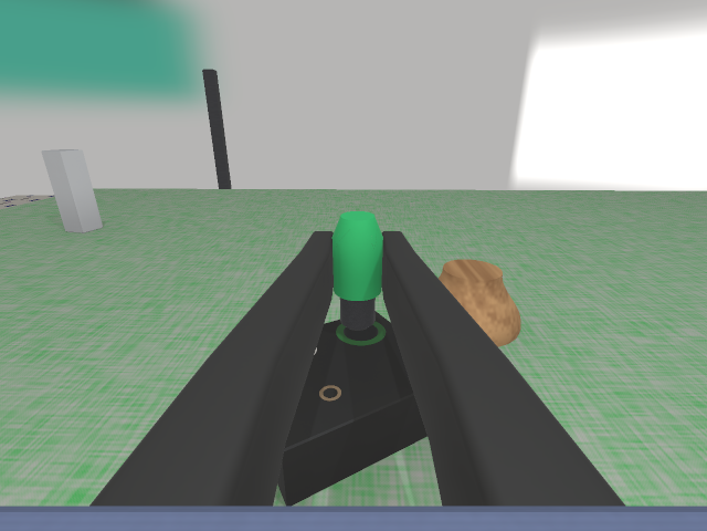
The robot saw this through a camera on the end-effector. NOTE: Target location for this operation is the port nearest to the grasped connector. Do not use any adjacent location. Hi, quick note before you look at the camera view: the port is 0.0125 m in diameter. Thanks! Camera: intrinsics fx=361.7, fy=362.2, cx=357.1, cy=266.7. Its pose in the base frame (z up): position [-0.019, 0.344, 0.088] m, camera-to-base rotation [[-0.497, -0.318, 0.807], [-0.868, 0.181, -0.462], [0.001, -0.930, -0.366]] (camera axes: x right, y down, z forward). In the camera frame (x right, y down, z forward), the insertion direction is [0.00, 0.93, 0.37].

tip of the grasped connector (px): (357, 323)
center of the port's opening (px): (360, 331)
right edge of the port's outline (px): (378, 331)
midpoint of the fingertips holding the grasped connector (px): (357, 255)
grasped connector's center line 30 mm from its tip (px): (357, 245)
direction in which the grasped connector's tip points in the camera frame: [0.00, 0.91, 0.41]
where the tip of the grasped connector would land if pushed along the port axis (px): (357, 330)
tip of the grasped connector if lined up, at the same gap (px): (360, 324)

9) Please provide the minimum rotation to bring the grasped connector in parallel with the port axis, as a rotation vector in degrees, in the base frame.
[1, 2, 0]

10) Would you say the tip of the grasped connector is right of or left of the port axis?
left

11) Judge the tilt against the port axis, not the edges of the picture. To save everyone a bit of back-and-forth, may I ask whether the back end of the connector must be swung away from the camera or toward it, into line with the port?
Away

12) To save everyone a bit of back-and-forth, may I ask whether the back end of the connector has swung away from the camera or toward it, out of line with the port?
Toward

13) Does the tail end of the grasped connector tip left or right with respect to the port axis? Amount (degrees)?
0°

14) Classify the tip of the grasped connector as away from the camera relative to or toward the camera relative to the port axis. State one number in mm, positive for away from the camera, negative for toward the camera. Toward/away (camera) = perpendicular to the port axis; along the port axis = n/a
1
